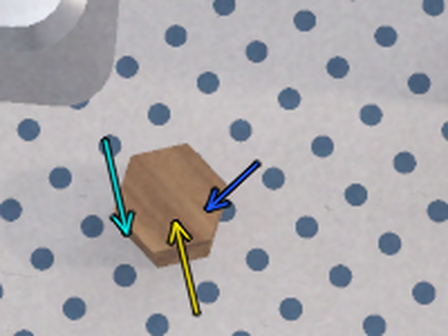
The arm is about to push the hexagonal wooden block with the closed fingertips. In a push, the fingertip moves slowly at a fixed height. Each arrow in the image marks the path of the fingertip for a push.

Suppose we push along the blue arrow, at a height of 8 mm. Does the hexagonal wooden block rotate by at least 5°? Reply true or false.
true
